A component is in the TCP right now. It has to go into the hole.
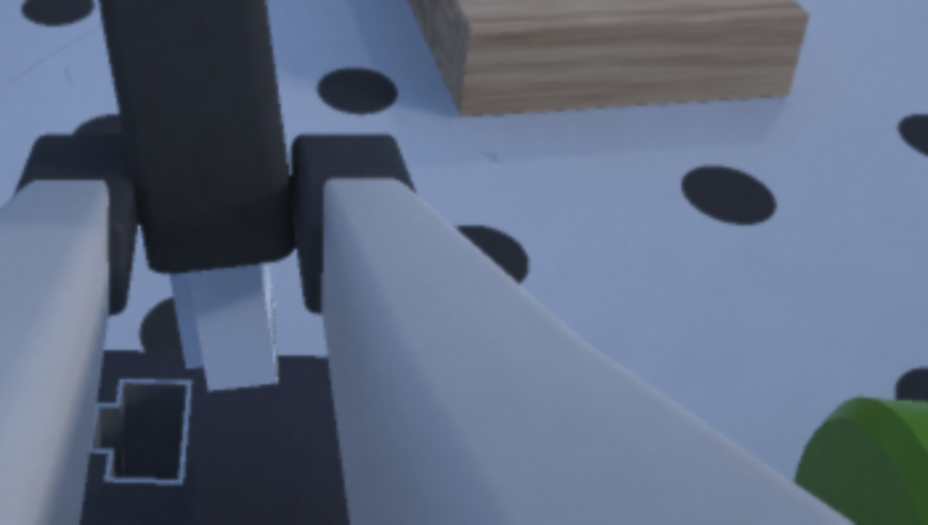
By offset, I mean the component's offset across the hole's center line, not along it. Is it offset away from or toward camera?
Toward
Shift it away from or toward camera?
Away
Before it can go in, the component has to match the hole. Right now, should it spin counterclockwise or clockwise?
clockwise
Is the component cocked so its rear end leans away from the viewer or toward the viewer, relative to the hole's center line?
Away
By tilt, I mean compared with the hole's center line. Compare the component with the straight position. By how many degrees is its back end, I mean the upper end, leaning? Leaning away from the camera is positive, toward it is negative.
+7°
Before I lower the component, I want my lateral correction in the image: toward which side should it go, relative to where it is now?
The left.
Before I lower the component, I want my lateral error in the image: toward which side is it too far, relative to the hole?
The right.
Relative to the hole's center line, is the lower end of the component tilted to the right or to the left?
Right
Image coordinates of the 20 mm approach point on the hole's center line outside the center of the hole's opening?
[145, 282]
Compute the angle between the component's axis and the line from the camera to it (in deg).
50 degrees
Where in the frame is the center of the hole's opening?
[149, 429]
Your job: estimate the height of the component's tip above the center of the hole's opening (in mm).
12.0 mm
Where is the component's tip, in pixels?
[242, 346]
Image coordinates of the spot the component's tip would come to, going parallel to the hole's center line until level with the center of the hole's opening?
[241, 431]
